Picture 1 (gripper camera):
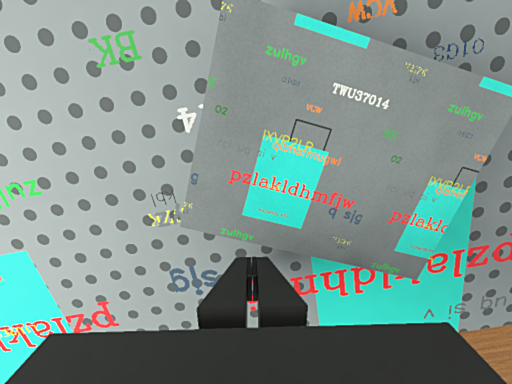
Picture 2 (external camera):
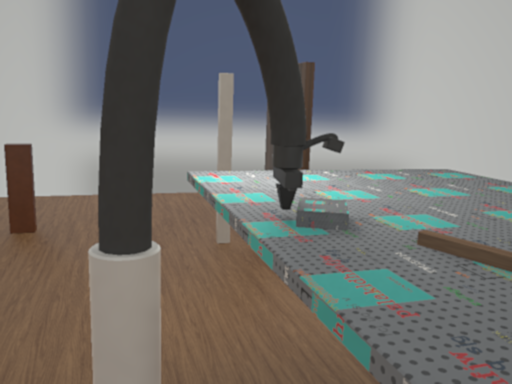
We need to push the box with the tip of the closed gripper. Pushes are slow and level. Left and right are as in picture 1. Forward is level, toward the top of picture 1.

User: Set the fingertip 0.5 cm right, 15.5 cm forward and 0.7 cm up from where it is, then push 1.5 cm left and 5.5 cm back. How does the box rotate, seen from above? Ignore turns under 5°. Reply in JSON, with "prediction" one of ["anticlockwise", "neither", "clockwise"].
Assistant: {"prediction": "anticlockwise"}
